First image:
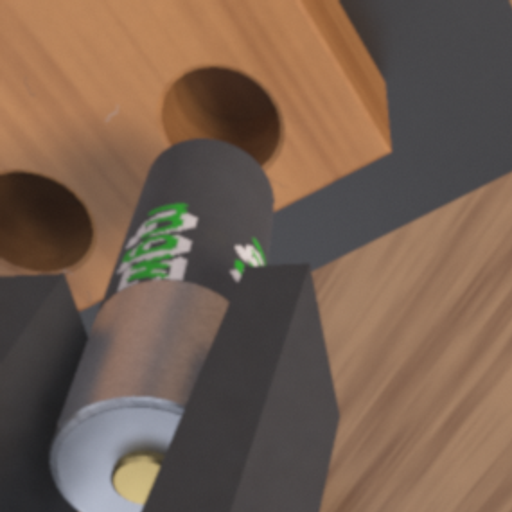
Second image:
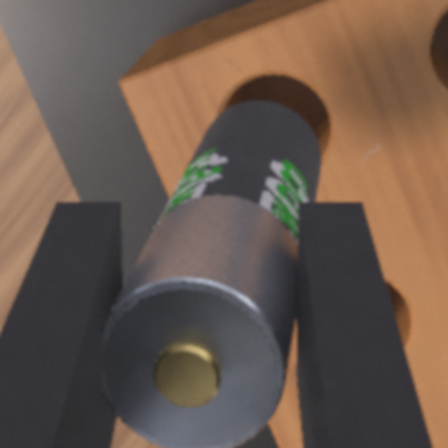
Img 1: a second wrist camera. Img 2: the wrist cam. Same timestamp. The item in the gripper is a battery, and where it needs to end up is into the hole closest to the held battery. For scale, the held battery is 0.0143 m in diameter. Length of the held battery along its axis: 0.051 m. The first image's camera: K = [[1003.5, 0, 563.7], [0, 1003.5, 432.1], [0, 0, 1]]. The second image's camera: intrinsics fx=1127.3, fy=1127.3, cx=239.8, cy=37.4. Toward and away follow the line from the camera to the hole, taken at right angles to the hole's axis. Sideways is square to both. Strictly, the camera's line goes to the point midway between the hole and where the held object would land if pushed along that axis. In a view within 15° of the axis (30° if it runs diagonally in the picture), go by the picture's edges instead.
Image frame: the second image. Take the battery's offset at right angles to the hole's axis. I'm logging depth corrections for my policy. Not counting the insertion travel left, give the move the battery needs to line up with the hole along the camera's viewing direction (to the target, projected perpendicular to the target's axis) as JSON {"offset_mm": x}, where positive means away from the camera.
{"offset_mm": 2}
